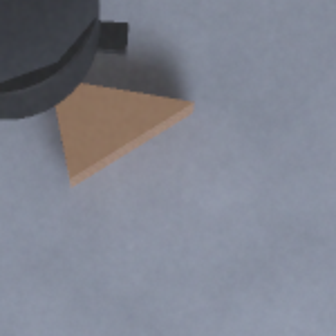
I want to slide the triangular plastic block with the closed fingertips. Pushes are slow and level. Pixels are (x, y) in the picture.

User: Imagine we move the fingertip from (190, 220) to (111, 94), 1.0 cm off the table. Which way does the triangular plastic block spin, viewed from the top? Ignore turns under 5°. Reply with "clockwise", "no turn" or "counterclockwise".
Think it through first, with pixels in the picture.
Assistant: In the picture, it goes mostly up.
The center of mass is at (105, 125).
The push's line passes right of the center of mass.
Pushing up, right of the center of mass, turns it counterclockwise.
Answer: counterclockwise
